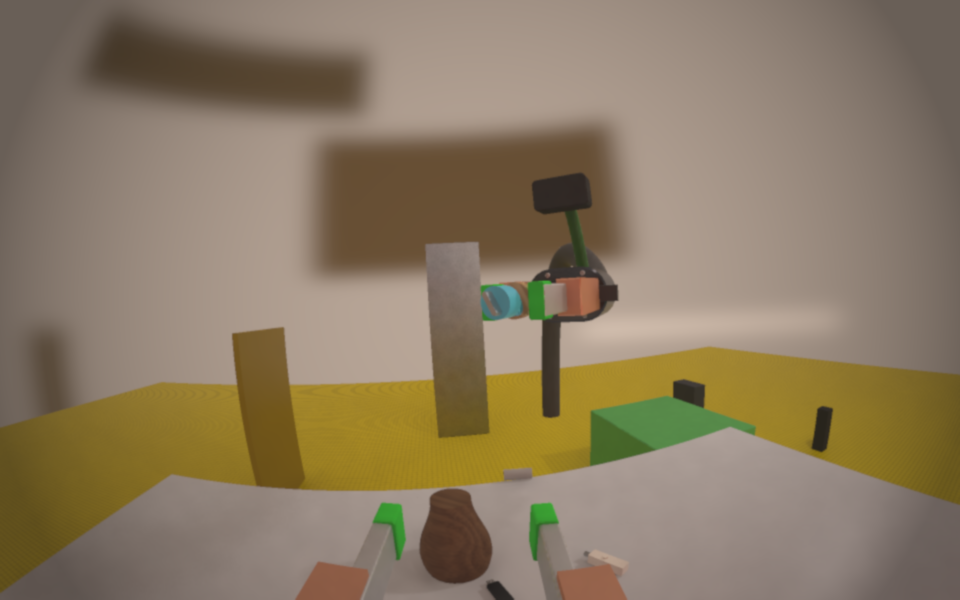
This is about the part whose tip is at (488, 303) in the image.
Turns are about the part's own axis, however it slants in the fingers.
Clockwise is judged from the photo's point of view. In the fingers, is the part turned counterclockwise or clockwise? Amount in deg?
27.8 degrees counterclockwise
